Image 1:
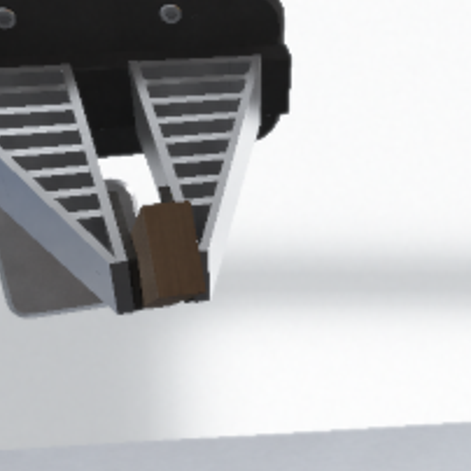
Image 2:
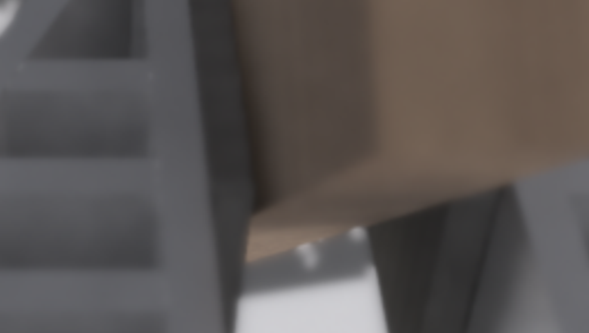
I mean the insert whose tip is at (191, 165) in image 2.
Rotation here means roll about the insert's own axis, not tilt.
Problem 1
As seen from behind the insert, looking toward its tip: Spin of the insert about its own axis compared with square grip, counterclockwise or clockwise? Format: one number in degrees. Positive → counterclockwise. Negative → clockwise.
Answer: 2

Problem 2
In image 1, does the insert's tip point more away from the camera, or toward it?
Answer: Toward

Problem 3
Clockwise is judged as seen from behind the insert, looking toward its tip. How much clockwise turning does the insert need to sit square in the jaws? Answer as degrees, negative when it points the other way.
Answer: 2

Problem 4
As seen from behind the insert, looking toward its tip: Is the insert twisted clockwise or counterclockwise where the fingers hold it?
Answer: Counterclockwise

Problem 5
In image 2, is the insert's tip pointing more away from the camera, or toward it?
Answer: Away
